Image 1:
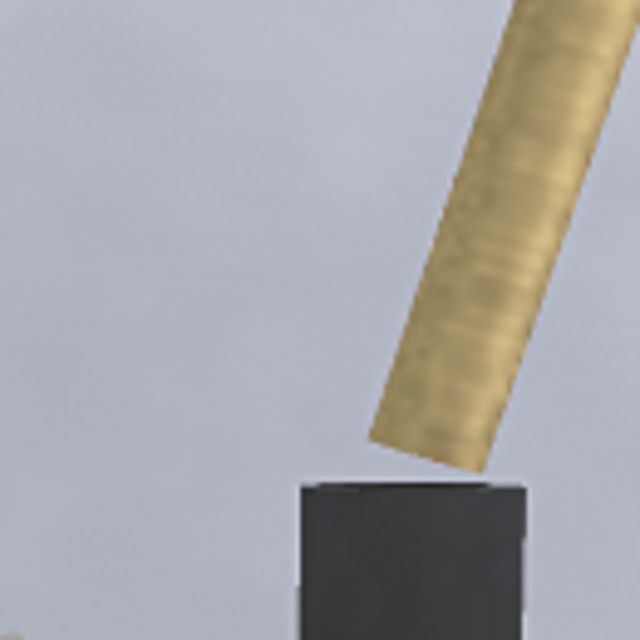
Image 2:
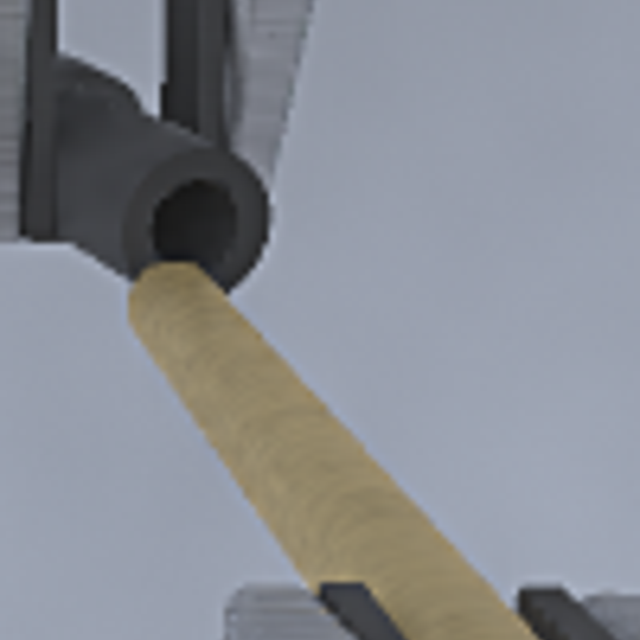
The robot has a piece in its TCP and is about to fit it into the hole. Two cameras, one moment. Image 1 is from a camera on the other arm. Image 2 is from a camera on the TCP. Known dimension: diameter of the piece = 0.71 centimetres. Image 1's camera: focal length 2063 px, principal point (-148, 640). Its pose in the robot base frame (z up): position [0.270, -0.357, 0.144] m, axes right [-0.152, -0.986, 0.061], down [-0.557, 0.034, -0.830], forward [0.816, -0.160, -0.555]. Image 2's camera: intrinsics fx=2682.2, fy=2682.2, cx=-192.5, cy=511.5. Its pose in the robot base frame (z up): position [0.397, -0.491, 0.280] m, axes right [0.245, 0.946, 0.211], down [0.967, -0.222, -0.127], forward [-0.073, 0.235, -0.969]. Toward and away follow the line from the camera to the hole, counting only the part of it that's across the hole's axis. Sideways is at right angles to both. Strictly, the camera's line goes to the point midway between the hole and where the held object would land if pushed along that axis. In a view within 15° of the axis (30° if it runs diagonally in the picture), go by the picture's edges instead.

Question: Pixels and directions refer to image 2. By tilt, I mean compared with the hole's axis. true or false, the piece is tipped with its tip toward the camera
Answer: false
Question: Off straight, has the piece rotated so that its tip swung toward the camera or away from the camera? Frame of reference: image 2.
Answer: Away from the camera
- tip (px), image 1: (424, 456)
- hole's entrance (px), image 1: (412, 486)
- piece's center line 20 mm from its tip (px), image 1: (535, 129)
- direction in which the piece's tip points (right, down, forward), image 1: [-0.27, 0.94, 0.19]
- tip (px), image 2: (172, 306)
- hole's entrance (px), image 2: (197, 227)
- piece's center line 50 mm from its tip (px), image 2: (295, 462)
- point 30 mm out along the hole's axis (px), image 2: (383, 332)
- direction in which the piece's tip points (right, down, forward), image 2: [-0.02, -0.26, 0.97]
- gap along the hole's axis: 2 mm
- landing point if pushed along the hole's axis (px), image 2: (164, 301)
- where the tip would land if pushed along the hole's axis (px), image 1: (423, 482)
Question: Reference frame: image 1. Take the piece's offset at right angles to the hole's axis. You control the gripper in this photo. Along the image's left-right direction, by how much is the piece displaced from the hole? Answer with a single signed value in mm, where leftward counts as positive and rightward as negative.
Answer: -1 mm
